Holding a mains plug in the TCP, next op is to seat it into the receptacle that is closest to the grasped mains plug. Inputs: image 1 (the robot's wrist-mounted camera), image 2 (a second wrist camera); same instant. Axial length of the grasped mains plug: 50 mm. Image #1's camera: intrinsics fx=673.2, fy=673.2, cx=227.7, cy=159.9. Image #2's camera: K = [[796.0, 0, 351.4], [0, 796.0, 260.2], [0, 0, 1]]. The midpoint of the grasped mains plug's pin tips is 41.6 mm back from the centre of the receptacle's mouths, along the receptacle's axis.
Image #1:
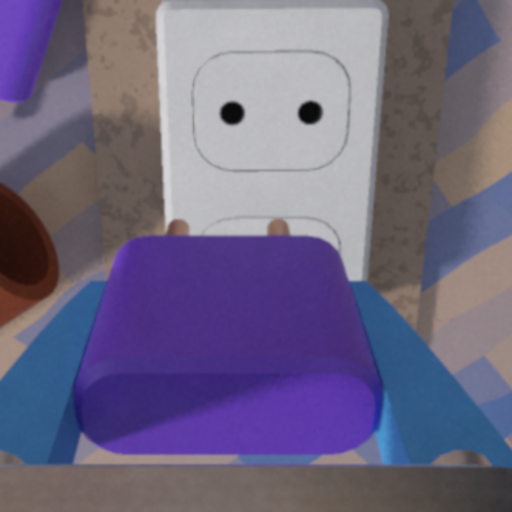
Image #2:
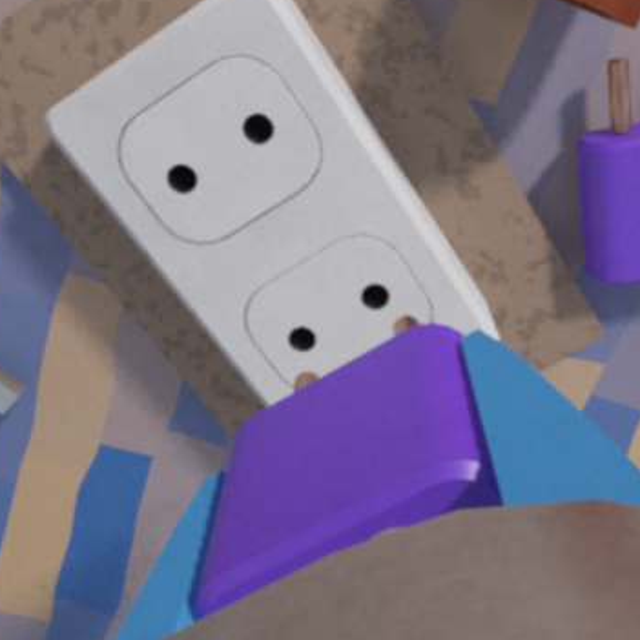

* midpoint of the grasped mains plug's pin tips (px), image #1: (228, 227)
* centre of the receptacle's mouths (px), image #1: (271, 113)
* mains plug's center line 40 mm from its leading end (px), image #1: (228, 363)
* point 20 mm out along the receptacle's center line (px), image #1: (276, 141)
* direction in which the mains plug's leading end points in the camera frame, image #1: [0.00, -0.37, 0.93]
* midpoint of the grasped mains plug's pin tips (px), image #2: (356, 354)
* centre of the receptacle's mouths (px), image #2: (338, 318)
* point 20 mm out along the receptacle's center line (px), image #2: (336, 363)
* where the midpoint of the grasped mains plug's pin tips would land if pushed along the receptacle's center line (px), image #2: (355, 259)
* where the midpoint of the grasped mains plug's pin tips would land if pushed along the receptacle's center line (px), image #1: (228, 150)

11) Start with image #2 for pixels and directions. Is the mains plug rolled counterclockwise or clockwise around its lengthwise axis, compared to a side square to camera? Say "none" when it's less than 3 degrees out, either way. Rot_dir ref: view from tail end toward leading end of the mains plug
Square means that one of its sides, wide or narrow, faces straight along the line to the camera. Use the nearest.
counterclockwise

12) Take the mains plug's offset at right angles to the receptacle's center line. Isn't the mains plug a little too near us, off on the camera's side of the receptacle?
Yes

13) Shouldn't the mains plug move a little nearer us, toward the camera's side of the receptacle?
No
